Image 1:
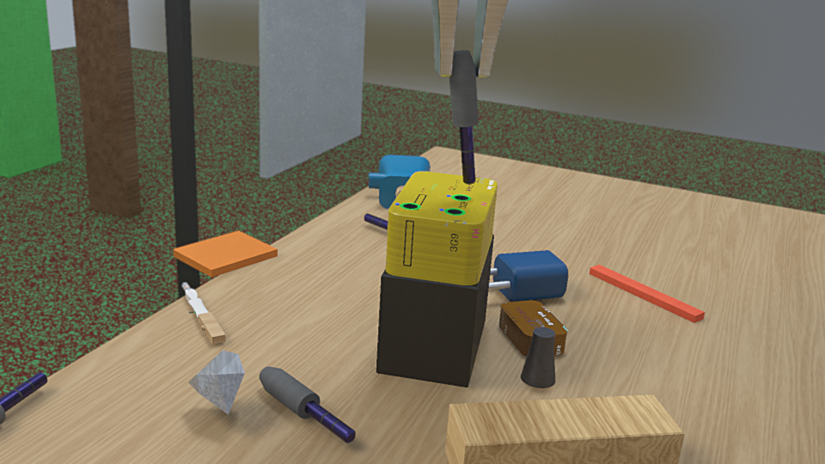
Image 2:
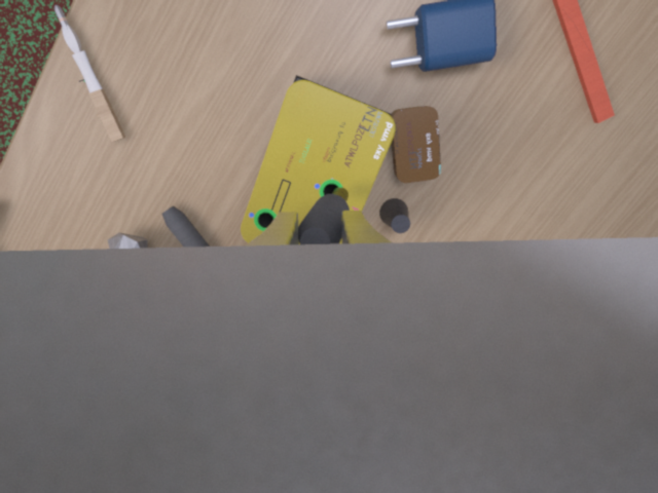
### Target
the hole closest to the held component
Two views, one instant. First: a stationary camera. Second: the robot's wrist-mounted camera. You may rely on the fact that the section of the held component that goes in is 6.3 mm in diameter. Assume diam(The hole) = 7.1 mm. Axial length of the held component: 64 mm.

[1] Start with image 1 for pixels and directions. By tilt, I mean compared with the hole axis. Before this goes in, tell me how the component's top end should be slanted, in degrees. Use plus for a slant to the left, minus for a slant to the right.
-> -8°

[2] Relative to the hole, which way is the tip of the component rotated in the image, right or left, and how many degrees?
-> Right, 8 degrees

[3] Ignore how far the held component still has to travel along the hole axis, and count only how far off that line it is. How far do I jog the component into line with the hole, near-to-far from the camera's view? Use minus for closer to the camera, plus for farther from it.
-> -1.3 mm

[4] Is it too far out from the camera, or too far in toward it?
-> Too far out from the camera, 1.3 mm.

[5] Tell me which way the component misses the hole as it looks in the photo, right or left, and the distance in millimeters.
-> Right, 3.4 millimeters
